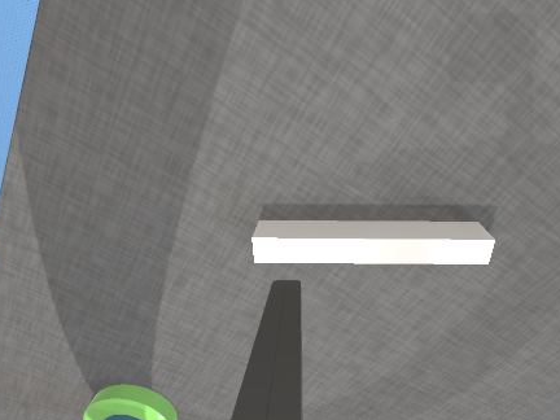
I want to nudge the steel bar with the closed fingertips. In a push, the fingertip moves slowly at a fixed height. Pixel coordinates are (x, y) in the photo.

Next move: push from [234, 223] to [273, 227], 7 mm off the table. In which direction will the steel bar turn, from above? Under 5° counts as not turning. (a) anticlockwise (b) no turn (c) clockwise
b
